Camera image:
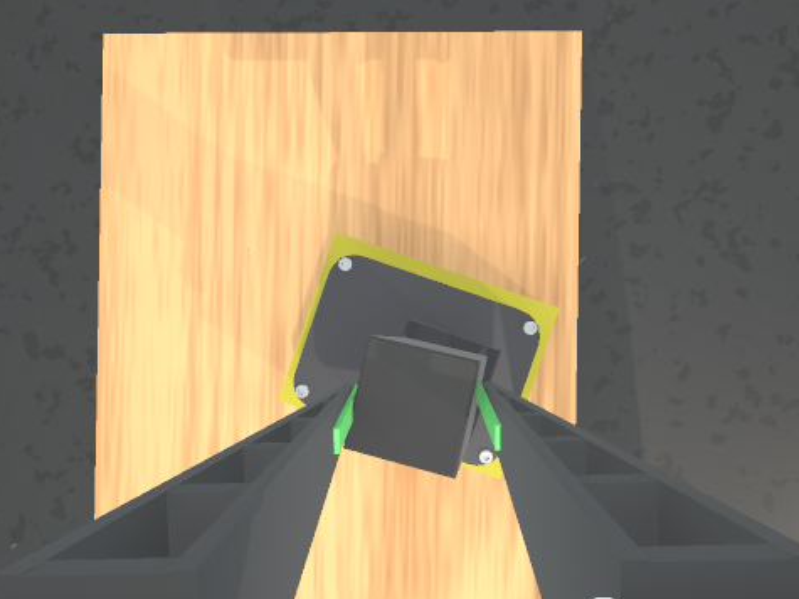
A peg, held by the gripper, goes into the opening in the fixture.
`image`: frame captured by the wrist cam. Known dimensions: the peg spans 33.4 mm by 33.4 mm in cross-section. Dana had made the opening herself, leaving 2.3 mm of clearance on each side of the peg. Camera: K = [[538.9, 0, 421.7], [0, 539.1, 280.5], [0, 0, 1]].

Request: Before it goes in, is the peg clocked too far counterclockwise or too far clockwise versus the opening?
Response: counterclockwise
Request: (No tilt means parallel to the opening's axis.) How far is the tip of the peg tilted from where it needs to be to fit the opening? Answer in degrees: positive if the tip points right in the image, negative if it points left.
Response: +6°
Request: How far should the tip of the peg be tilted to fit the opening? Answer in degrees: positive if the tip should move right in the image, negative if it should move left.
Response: -6°
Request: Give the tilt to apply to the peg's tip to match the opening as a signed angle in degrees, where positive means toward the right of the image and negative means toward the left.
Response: -6°
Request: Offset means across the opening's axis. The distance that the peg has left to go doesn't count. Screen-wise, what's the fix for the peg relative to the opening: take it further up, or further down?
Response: Take it further up on the screen.
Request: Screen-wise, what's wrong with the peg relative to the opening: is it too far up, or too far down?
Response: It's too far down on the screen.
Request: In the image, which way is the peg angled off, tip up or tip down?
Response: Tip down
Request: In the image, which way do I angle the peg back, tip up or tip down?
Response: Tip up
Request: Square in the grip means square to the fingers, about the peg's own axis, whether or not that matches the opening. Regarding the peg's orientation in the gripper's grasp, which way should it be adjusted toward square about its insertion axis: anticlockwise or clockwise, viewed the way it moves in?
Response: Anticlockwise
